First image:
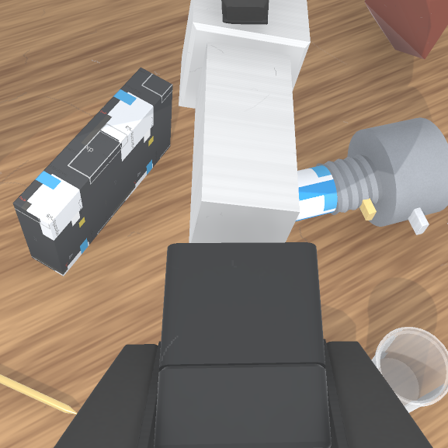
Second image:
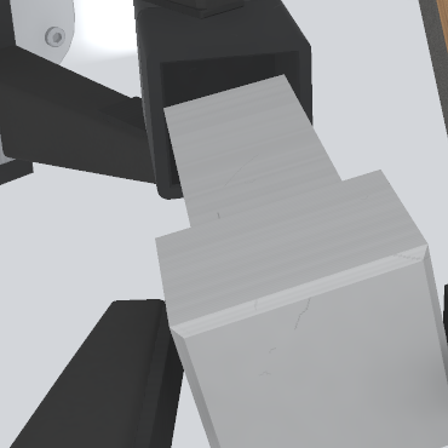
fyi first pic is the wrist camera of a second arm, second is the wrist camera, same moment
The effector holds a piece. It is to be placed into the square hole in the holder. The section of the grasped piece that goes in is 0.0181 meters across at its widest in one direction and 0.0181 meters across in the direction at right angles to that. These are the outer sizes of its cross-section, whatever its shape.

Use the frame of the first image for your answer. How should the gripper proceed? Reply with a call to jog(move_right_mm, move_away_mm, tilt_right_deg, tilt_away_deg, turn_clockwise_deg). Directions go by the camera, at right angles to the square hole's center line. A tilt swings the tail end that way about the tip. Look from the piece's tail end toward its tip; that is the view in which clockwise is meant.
jog(0.1, 0.6, 0, 0, 11)
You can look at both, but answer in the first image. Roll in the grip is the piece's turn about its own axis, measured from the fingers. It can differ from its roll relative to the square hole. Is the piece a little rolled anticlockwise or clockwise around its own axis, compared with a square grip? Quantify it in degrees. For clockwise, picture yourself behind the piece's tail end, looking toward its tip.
Anticlockwise, 11 degrees
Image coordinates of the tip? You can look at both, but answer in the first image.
(241, 233)
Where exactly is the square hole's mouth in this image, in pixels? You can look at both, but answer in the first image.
(242, 278)
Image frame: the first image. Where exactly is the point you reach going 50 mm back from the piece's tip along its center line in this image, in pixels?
(241, 52)
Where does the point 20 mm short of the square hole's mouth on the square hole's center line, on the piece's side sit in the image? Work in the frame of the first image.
(242, 191)
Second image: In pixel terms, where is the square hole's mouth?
(233, 120)
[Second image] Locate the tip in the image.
(239, 144)
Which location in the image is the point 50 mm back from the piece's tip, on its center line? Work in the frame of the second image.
(309, 335)
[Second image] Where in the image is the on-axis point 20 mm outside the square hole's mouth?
(254, 174)
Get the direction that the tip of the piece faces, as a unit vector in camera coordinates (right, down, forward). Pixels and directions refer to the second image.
[-0.29, -0.38, 0.88]
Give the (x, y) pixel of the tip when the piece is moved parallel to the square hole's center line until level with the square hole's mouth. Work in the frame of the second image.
(230, 119)
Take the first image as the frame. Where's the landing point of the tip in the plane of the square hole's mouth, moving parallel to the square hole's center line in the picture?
(242, 277)
